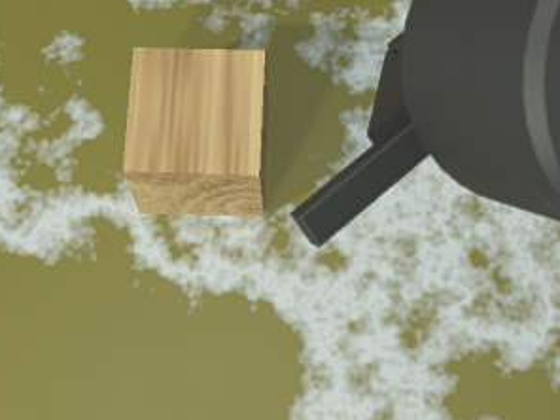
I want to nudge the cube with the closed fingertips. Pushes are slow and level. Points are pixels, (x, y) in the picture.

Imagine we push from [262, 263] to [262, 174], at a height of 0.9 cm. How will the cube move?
It slides, and turns counterclockwise by about 20° (seen from above).
